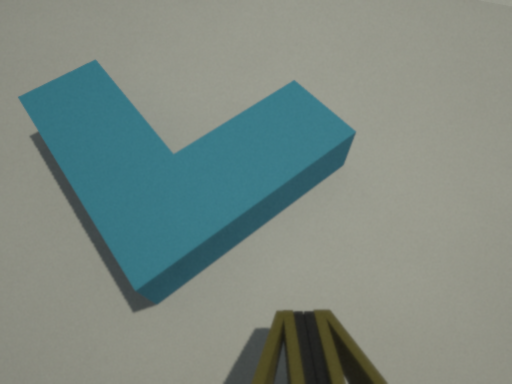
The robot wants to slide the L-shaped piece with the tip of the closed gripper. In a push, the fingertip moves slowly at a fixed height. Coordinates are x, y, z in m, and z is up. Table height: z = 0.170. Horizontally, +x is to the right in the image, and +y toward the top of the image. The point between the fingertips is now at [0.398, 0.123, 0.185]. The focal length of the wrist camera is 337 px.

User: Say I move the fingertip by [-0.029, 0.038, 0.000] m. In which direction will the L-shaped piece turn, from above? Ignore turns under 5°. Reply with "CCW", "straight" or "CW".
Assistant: straight

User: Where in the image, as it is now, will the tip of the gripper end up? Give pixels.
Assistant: [201, 189]

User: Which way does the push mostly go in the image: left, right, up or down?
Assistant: up

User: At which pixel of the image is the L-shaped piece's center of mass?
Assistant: [176, 165]
